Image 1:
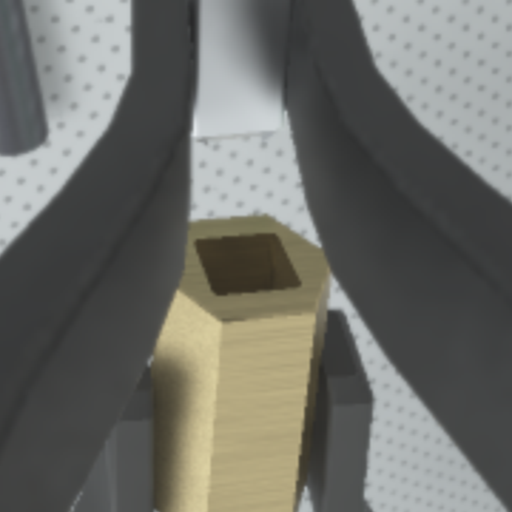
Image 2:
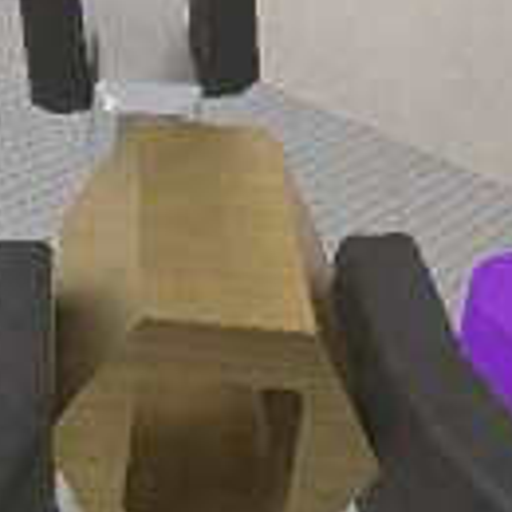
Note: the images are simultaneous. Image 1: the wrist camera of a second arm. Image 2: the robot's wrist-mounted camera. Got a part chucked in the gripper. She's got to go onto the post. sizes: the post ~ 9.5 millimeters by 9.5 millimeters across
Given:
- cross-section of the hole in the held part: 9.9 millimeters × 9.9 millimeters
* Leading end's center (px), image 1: (246, 262)
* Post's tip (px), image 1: (227, 123)
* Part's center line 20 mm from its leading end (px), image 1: (234, 402)
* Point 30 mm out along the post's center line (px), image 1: (219, 342)
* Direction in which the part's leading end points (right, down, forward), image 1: [0.03, -0.91, -0.42]
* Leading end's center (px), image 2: (191, 227)
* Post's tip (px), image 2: (146, 142)
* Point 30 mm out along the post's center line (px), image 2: (167, 308)
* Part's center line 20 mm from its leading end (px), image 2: (201, 347)
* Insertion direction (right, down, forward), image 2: [0.03, -0.45, 0.89]
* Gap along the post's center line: 18.1 mm
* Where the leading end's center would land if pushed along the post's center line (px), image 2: (175, 135)
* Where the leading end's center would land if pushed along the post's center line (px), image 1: (253, 125)
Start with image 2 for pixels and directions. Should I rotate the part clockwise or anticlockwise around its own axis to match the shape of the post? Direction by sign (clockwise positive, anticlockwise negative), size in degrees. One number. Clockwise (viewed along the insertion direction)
-1
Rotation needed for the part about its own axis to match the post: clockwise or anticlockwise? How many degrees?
1° anticlockwise
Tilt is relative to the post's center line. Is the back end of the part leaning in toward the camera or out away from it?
toward
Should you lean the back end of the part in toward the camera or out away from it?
away
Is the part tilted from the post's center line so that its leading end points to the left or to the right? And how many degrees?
2° right
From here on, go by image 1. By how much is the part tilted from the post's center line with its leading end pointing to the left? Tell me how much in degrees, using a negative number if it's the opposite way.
-2
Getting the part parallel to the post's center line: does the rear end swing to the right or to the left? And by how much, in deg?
2° right
